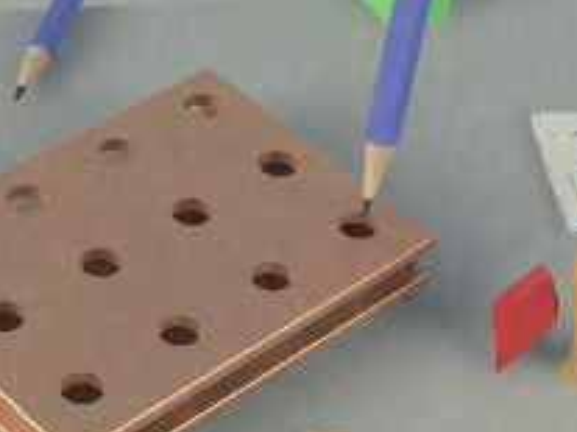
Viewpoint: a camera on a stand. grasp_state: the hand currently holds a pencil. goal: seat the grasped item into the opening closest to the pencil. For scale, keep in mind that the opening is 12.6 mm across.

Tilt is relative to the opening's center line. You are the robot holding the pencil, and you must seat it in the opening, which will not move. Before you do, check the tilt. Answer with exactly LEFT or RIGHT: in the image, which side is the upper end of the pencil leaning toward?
RIGHT
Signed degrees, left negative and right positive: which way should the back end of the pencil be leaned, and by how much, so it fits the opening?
-4.4°
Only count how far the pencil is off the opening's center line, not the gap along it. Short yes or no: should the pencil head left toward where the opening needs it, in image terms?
Yes
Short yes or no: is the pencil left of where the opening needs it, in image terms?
No
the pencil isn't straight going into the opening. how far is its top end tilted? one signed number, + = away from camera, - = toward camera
+17.0°
